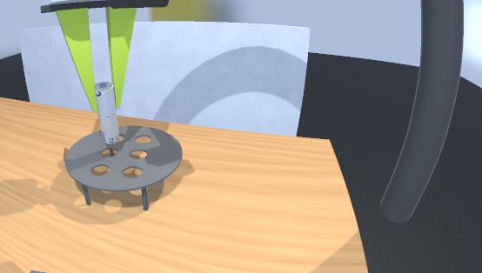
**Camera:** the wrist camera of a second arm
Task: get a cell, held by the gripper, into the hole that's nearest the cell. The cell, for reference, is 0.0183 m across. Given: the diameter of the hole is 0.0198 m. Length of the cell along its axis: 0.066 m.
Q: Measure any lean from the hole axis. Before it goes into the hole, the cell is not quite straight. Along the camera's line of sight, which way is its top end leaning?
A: Toward the camera
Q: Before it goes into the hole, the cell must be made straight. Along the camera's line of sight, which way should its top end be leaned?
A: Away from the camera
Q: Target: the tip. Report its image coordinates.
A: (110, 138)
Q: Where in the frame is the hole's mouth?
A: (108, 152)
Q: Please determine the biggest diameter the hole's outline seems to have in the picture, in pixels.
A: 18 px
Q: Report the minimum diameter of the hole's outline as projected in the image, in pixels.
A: 9 px
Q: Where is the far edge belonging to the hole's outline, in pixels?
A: (108, 148)
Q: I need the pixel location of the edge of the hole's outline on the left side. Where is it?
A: (100, 153)
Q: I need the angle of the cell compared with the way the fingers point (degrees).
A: 17°
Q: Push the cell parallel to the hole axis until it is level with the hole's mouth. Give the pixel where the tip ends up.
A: (112, 152)
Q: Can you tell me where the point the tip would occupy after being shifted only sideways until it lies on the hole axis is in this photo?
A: (106, 138)
